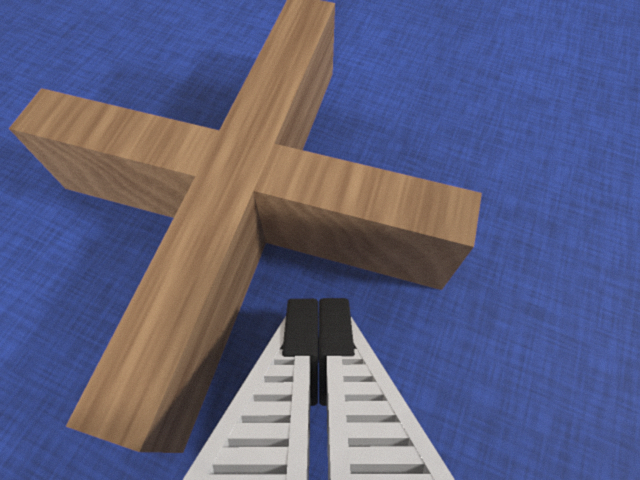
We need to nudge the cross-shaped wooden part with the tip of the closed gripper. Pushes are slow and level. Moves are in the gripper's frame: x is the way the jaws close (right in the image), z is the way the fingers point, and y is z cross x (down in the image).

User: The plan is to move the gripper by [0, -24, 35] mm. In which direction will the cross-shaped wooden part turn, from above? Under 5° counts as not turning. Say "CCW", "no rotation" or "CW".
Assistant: CCW
